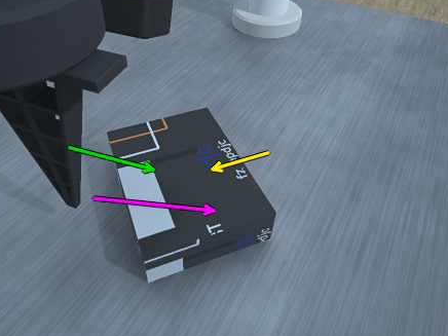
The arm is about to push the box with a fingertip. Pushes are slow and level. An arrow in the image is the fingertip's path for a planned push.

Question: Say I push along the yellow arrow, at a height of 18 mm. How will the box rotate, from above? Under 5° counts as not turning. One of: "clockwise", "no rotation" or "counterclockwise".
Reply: no rotation
